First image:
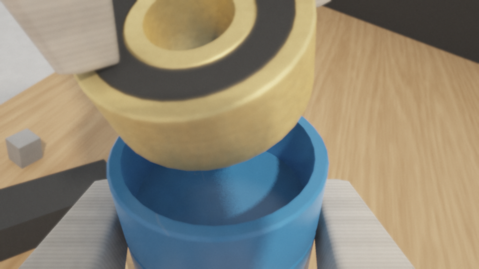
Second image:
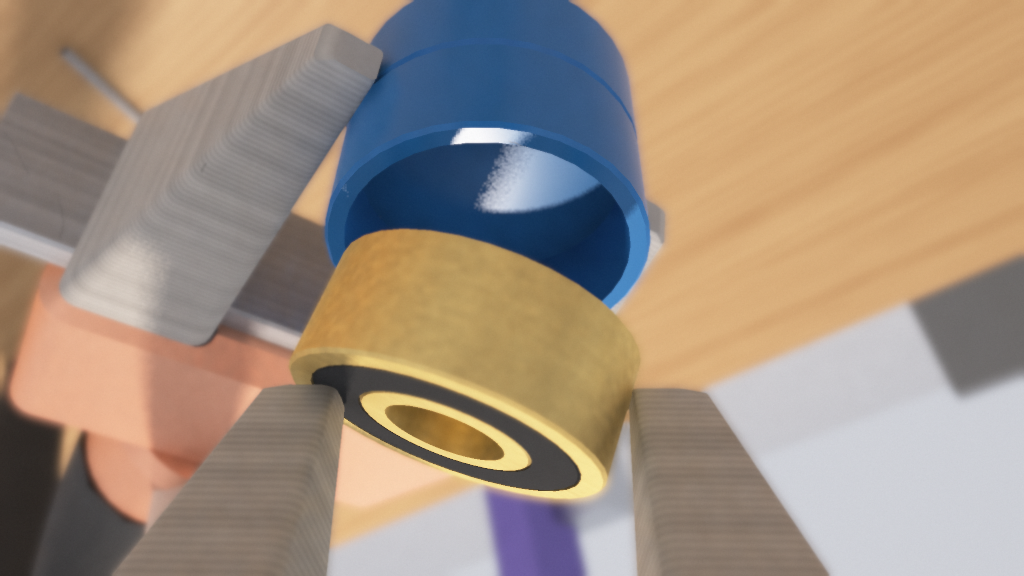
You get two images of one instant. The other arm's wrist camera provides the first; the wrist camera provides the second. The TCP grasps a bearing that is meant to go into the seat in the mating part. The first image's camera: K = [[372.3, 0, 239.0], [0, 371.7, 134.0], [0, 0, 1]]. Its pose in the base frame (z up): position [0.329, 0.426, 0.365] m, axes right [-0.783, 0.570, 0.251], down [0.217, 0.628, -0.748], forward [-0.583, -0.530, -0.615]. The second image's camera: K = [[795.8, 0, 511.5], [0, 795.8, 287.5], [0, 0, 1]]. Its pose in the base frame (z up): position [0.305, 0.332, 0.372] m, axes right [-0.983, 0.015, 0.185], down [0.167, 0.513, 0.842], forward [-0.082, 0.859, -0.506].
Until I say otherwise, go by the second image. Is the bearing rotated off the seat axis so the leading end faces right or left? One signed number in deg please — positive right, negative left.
17
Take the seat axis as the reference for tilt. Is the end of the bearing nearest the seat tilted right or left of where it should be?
right
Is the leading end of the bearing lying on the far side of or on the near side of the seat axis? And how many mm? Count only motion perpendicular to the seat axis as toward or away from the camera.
near side, 2 mm
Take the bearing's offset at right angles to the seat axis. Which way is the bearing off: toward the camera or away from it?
Toward the camera, 2 mm.
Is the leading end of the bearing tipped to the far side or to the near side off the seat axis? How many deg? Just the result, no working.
near side, 13°
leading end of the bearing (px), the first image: (208, 77)
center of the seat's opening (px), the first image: (218, 148)
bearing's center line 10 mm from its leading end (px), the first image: (189, 19)
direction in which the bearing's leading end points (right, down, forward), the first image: [0.14, 0.51, 0.85]
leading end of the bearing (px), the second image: (487, 322)
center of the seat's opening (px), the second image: (487, 253)
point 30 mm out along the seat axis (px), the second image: (473, 553)
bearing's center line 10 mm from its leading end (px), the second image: (446, 427)
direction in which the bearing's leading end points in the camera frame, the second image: [0.32, -0.84, 0.44]
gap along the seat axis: 10 mm
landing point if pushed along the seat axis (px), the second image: (491, 235)
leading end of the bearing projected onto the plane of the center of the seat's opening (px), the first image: (212, 138)
